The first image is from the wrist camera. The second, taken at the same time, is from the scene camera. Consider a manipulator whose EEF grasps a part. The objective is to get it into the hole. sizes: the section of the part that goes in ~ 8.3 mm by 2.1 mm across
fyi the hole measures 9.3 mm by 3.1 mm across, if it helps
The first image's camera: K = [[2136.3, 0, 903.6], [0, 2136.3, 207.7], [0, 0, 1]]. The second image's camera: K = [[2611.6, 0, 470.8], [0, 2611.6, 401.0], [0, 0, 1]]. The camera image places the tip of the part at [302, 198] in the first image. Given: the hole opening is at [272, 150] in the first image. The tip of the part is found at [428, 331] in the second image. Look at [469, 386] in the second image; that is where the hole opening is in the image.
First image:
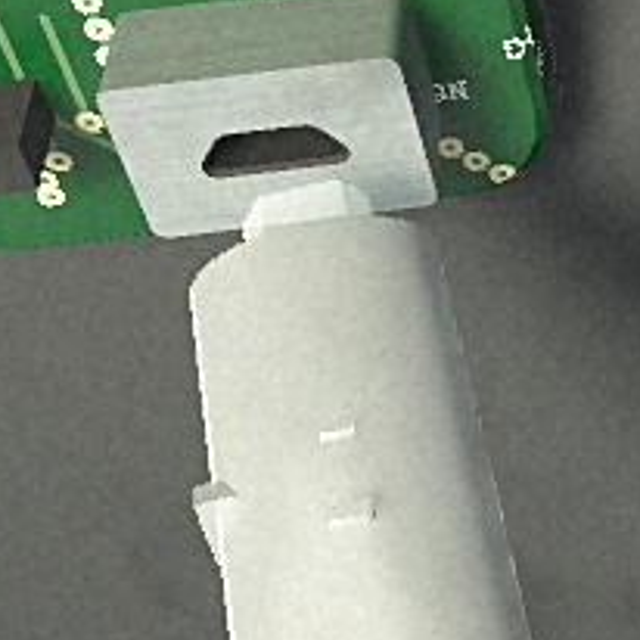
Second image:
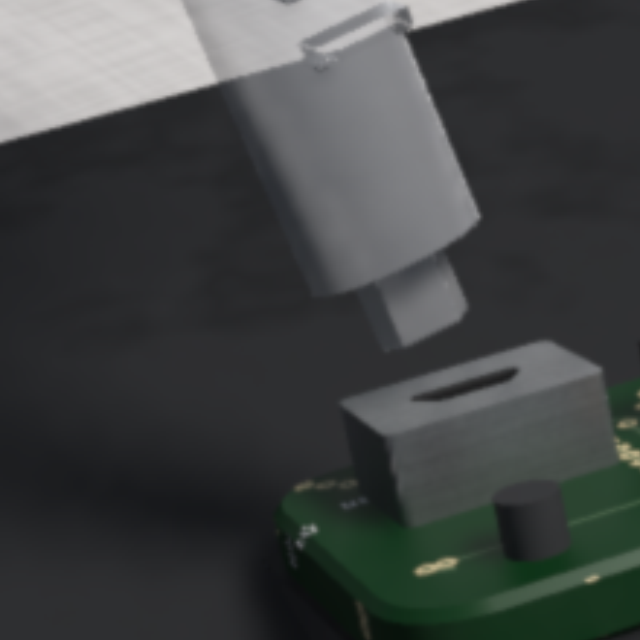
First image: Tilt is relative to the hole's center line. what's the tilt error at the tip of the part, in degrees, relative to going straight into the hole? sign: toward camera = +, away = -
-3°
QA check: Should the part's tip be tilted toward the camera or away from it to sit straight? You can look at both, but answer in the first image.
The tip should be tilted 3° toward the camera.
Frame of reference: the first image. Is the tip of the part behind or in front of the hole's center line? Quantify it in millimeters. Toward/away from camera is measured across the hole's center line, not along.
In front, 1.4 mm
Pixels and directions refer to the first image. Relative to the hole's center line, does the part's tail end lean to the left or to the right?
Right
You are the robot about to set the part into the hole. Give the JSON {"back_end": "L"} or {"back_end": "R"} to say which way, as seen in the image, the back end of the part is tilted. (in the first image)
{"back_end": "R"}
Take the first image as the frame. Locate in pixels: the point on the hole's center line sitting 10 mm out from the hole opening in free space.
[258, 253]
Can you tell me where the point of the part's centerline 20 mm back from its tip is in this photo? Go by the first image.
[341, 416]
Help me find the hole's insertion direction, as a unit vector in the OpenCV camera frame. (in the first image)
[-0.12, -0.69, 0.71]
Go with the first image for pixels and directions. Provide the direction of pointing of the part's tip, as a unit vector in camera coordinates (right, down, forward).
[-0.31, -0.66, 0.68]
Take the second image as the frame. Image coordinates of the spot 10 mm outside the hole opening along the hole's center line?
[446, 275]
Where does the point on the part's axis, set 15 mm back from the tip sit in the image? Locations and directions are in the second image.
[360, 173]
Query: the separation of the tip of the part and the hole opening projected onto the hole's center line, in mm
5.8 mm
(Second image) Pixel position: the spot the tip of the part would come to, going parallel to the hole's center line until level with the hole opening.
[442, 396]
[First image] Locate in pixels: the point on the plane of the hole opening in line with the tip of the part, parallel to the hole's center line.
[309, 139]
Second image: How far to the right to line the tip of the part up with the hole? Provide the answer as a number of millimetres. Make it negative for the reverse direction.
2.4
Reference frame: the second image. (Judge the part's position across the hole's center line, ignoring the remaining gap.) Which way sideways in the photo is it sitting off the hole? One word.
left
